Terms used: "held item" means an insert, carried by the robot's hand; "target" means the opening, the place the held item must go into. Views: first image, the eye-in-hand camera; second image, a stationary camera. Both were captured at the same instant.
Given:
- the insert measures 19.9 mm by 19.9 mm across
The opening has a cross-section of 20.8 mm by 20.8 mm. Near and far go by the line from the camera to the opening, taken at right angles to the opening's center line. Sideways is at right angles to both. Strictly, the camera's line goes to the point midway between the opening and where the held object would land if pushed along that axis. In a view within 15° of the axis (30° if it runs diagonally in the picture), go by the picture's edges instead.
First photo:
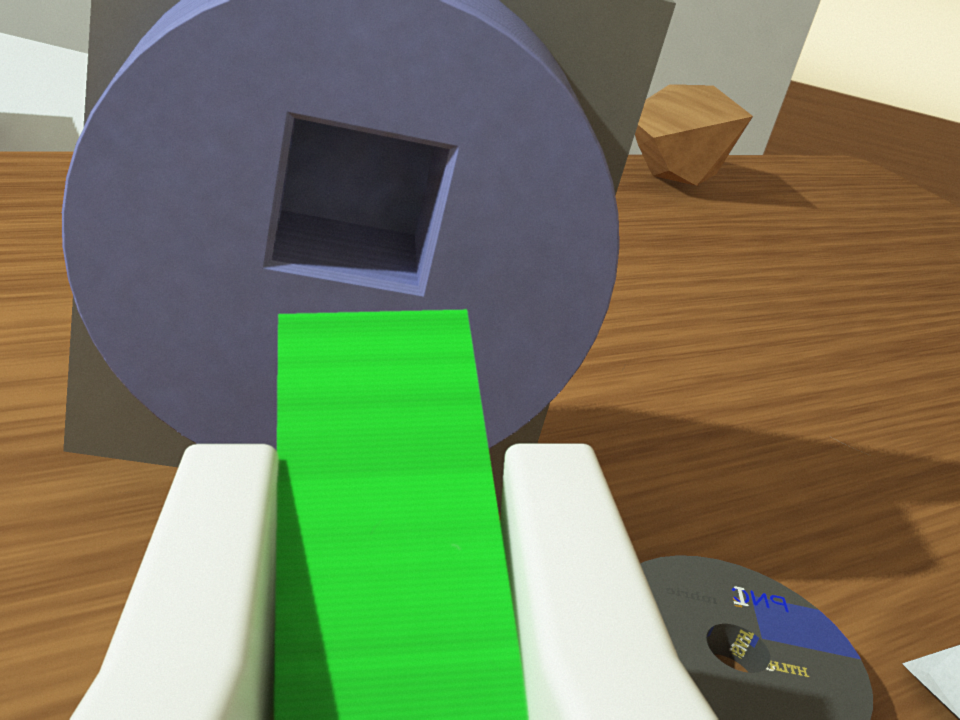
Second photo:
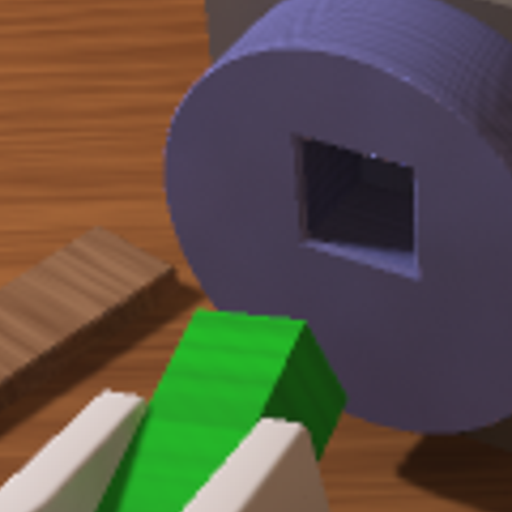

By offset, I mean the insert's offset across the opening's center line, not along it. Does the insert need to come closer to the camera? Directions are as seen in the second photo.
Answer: Yes.
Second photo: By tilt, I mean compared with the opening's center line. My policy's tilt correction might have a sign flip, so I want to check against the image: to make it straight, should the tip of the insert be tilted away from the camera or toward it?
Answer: The tip should be tilted away from the camera.
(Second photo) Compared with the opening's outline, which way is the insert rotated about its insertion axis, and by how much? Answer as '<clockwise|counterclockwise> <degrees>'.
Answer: counterclockwise 10
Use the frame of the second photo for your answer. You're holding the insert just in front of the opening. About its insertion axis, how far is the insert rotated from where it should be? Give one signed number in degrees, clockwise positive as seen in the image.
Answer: -10°
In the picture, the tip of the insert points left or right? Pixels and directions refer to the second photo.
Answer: left
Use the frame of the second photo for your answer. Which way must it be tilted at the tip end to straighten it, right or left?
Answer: right
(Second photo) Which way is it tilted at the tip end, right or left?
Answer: left
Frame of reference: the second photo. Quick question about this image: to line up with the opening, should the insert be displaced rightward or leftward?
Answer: It should be displaced leftward.
